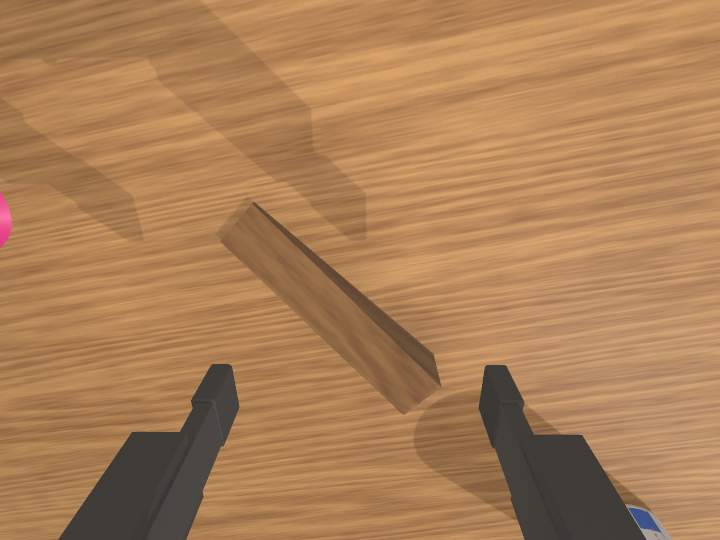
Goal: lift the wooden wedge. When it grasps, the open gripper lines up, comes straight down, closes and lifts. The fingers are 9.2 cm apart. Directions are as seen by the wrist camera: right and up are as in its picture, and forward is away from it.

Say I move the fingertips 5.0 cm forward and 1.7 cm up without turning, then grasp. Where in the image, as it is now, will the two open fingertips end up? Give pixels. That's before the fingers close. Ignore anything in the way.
(266, 323) and (449, 323)

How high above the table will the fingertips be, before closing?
0.5 cm

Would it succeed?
Yes
